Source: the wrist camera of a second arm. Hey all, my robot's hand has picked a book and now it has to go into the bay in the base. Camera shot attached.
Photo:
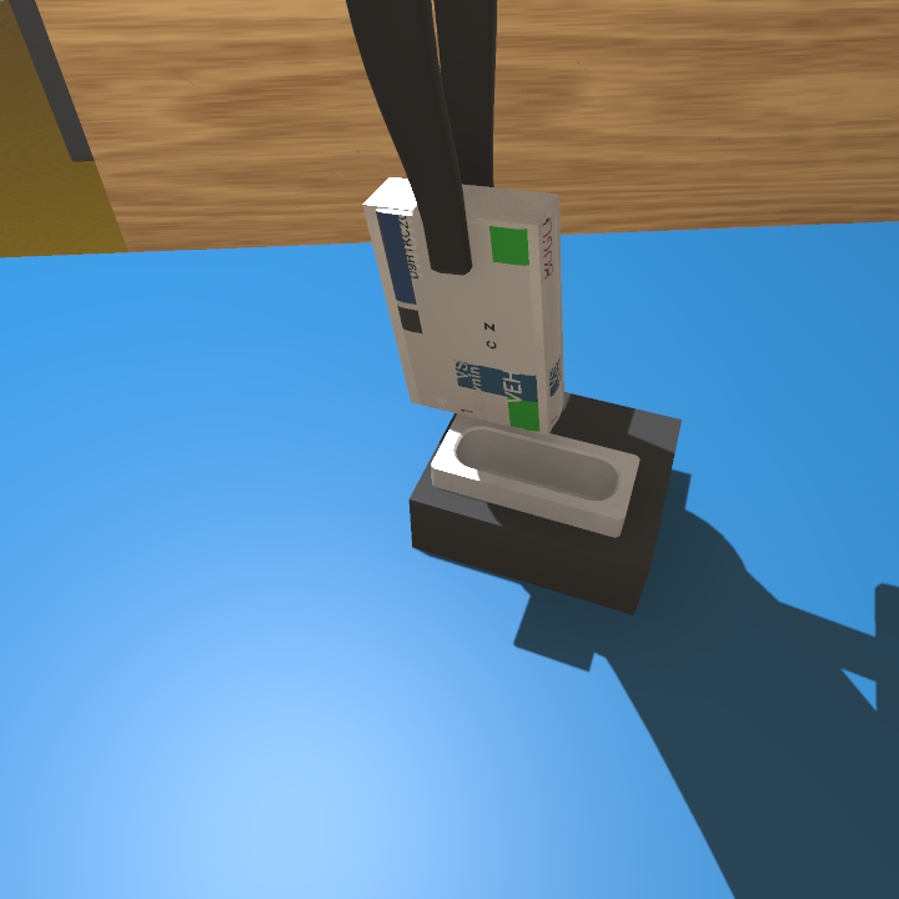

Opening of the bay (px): x=535, y=461
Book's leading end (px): x=487, y=403
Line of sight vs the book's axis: 46°
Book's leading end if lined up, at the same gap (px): x=536, y=453
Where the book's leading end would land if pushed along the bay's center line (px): x=486, y=411

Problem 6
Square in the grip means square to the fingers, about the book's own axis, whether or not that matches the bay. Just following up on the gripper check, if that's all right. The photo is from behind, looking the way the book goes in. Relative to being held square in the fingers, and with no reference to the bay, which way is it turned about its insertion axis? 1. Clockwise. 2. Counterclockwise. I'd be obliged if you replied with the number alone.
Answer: 1

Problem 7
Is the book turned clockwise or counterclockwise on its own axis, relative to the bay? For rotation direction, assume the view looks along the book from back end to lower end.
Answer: Clockwise

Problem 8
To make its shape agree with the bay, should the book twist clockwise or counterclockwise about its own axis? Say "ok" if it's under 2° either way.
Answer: Counterclockwise

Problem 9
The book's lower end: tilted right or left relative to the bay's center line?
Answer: Right

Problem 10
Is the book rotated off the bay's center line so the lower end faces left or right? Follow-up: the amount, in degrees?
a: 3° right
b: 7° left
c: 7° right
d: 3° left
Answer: c

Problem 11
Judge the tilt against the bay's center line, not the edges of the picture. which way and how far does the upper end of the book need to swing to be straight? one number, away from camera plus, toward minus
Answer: +2°

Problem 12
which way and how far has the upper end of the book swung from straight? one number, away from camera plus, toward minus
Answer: -2°

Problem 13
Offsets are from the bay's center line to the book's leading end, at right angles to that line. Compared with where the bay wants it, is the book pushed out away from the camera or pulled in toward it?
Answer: Pushed out

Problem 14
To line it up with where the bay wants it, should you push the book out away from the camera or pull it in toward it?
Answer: Pull in
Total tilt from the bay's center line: 8°
